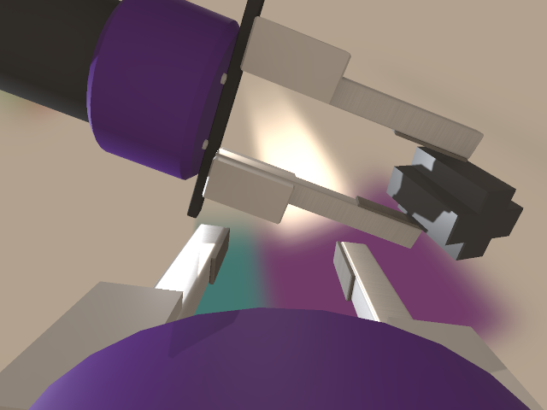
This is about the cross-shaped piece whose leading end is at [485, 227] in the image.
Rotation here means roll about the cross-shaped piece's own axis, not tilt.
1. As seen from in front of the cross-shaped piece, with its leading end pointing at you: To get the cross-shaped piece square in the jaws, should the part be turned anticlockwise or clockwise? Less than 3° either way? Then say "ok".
Clockwise
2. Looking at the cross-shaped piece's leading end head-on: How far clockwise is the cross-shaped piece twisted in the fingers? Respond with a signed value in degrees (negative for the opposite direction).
-15.1
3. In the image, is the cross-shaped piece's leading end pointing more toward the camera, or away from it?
Toward
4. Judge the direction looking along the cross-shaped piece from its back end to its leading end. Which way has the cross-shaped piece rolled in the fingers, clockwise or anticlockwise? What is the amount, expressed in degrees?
Clockwise, 15.1°
